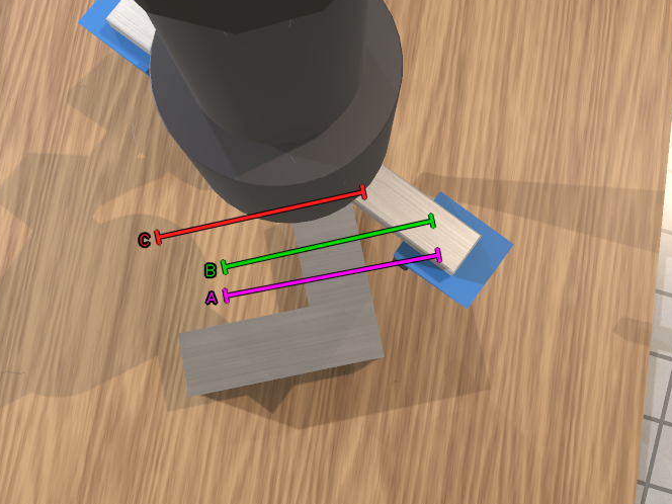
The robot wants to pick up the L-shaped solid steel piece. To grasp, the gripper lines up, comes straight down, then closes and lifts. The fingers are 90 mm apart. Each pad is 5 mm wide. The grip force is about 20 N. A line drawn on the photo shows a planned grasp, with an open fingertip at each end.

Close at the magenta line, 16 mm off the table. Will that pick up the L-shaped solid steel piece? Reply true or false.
true
